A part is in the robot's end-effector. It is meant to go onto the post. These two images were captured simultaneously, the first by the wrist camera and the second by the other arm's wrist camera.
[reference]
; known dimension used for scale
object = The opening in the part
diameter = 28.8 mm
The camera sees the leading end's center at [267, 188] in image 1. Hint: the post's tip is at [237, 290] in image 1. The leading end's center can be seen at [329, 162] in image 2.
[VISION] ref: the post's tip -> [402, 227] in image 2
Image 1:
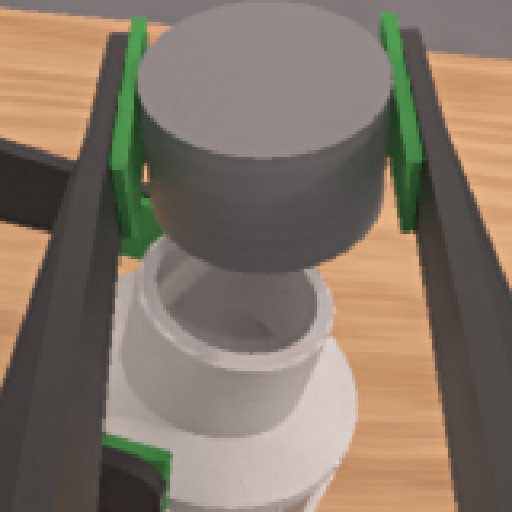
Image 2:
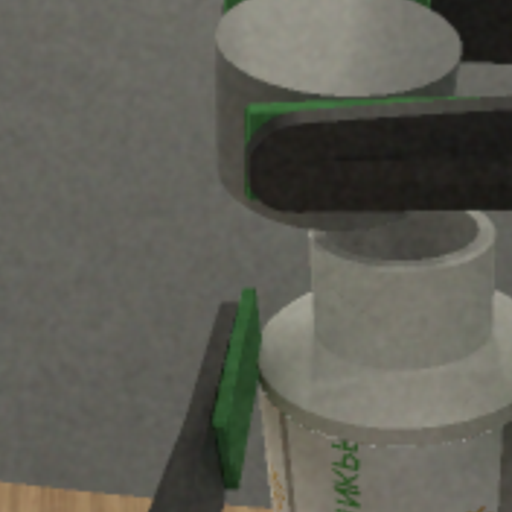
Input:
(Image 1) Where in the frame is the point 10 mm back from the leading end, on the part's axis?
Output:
[265, 132]
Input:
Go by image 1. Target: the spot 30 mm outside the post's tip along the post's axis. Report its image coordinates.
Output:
[295, 116]
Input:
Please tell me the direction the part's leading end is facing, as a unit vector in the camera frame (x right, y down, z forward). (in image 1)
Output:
[-0.01, 0.82, 0.57]
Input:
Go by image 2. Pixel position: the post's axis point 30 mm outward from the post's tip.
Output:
[401, 20]
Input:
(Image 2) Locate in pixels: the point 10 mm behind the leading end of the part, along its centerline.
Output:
[334, 100]
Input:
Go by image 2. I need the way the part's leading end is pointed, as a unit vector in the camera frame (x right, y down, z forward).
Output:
[-0.13, 0.74, 0.66]
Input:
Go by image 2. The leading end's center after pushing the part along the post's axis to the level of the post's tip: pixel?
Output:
[332, 229]
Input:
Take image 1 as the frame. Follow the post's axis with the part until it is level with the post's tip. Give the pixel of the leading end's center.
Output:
[249, 241]
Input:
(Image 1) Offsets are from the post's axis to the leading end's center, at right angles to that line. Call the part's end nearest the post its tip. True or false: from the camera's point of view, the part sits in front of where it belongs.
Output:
False
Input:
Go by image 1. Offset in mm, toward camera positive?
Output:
-10.1 mm
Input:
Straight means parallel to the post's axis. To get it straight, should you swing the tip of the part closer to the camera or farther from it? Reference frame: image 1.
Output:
closer
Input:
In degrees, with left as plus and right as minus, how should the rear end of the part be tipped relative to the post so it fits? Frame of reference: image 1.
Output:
-13.9°
